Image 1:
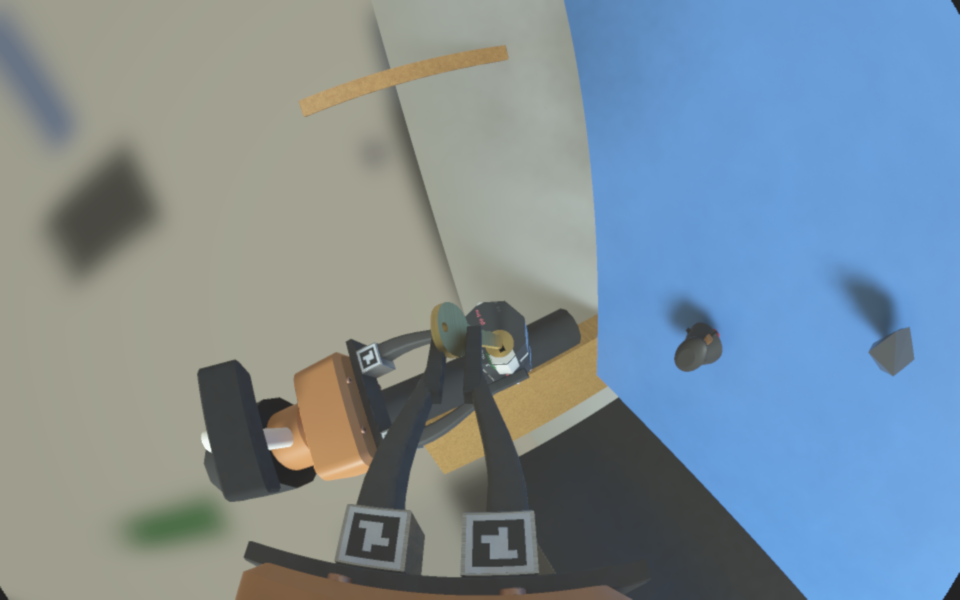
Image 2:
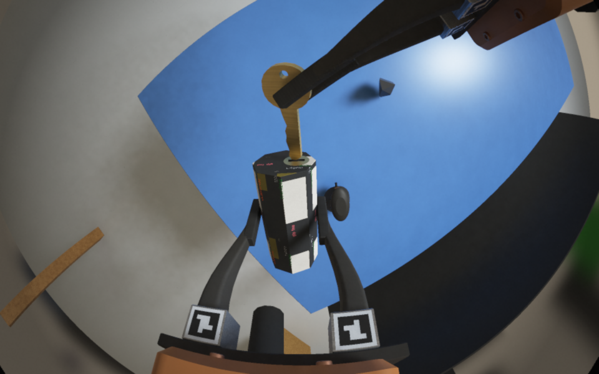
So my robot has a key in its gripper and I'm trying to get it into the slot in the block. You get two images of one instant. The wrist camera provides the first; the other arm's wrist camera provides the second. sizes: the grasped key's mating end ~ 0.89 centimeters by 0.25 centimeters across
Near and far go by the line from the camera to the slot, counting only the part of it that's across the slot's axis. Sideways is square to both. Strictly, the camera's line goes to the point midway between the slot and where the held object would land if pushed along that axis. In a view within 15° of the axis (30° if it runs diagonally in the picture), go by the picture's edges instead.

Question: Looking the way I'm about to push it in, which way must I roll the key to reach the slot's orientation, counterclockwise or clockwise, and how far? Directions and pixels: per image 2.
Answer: Counterclockwise, 17°.

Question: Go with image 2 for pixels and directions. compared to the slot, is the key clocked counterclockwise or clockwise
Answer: clockwise

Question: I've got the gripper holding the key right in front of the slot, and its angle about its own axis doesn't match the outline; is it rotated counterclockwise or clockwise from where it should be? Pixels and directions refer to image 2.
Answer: It's rotated 17° clockwise from where it should be.

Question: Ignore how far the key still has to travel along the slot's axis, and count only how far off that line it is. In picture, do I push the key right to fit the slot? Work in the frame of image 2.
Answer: Yes

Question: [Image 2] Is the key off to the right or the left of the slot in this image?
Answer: The left

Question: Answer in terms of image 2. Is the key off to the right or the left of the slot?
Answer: It's off to the left.

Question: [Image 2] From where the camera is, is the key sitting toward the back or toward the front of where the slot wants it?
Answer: back

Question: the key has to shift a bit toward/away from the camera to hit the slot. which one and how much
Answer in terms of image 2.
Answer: toward, 1.3 mm

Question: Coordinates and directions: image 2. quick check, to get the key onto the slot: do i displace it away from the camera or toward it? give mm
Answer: toward the camera, 1.3 mm

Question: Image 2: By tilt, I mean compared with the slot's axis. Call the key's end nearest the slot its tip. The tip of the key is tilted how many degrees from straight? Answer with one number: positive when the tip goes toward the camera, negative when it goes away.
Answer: -21°

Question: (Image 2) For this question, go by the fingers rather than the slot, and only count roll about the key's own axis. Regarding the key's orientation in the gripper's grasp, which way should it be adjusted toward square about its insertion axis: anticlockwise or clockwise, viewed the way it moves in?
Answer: Clockwise
